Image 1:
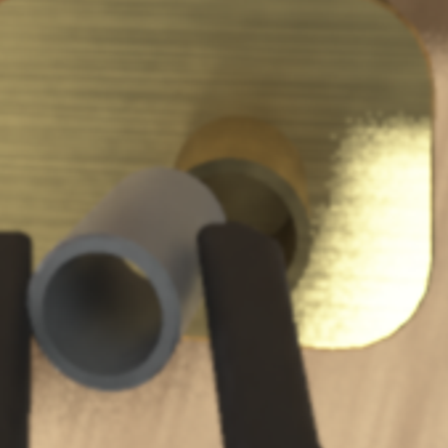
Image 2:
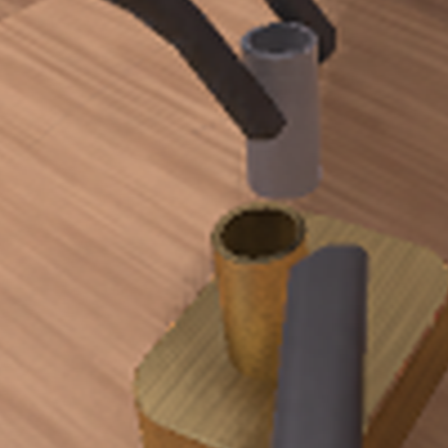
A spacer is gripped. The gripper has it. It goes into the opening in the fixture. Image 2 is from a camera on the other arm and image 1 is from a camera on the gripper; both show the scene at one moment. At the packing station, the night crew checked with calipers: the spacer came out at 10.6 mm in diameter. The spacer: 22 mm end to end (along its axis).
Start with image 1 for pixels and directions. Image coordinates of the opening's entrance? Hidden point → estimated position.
(232,236)

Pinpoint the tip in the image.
(163,231)

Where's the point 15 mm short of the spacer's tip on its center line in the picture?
(124,283)

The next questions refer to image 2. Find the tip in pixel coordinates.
(284,178)

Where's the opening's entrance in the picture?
(258,232)

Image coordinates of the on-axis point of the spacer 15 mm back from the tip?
(280,85)

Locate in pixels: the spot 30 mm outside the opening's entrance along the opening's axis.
(237,54)

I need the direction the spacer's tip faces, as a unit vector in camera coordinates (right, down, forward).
[0.01, 0.93, 0.37]

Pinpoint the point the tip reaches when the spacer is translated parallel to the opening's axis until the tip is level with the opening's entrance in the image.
(287,211)

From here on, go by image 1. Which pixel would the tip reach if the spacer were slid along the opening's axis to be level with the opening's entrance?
(168,214)

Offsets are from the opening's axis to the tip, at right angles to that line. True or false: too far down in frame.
False

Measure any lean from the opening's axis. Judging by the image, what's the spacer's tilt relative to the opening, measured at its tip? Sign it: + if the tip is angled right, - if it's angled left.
6°

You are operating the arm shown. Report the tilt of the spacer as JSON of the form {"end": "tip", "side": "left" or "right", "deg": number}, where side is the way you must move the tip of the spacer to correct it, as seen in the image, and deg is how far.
{"end": "tip", "side": "left", "deg": 6}
